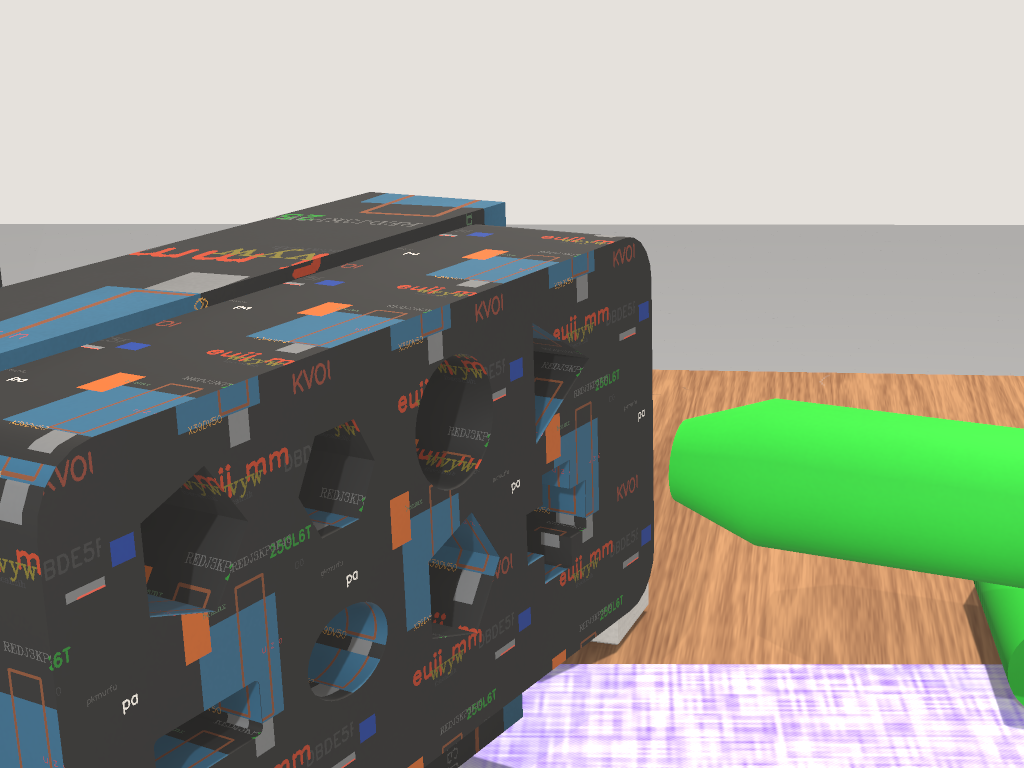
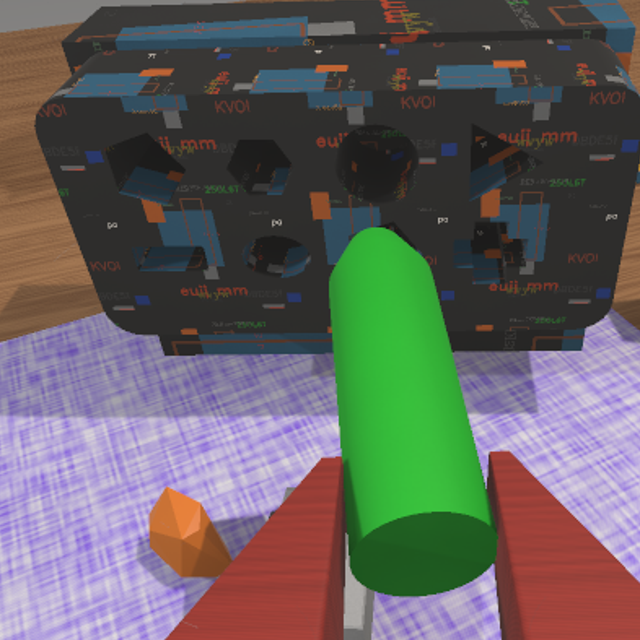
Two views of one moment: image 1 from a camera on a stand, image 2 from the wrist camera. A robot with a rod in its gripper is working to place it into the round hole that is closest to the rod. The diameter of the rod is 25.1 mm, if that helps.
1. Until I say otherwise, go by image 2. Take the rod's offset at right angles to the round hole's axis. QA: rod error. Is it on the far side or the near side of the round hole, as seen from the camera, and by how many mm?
Far side, 0.7 mm
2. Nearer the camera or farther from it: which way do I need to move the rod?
Nearer the camera.
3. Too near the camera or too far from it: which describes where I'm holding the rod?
Too far from it.
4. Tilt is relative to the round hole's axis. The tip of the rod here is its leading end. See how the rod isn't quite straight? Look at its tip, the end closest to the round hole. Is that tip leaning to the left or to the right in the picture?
Left
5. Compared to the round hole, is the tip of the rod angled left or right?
Left.
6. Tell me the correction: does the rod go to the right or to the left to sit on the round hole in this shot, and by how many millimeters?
To the left, 1.8 millimeters
